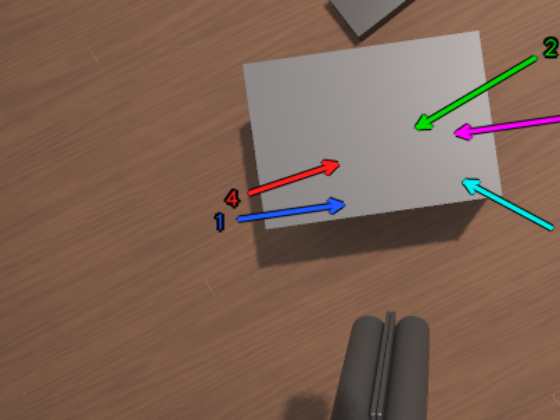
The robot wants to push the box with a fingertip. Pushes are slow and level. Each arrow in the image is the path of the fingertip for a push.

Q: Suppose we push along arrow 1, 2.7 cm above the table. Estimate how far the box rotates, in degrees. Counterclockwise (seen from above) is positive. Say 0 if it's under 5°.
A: 17
